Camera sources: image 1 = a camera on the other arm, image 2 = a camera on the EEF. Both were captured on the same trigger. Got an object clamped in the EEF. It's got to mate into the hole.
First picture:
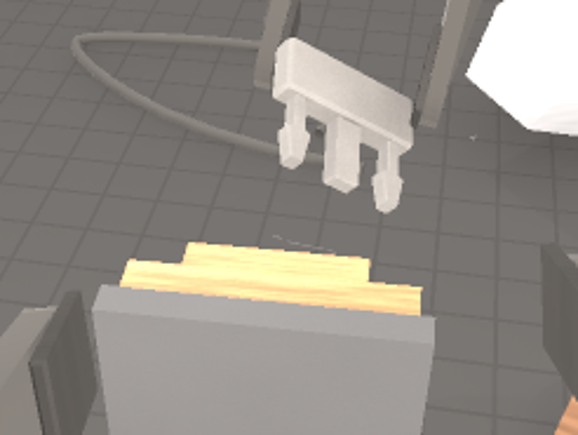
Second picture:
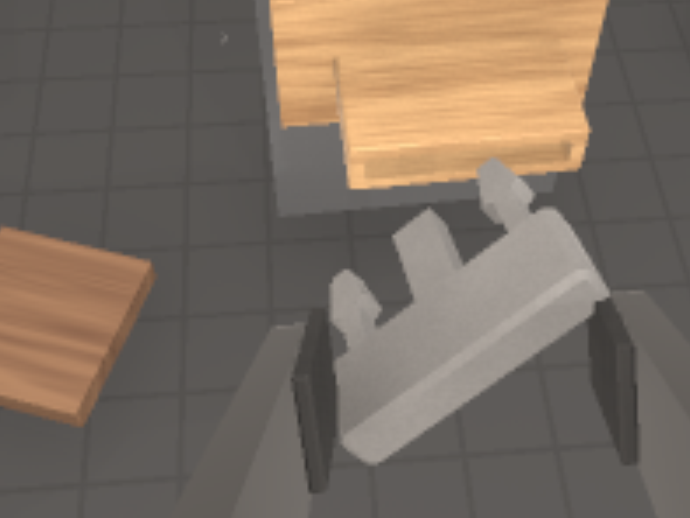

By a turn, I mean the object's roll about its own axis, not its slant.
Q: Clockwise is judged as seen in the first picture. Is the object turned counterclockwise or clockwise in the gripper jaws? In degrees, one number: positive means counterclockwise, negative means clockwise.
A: -31
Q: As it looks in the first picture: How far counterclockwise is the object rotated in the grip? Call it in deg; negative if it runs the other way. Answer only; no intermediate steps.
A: -31
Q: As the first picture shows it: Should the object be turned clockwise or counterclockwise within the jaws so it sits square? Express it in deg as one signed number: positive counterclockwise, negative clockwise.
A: +31
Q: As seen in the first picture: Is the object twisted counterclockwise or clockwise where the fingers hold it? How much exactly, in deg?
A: Clockwise, 31°
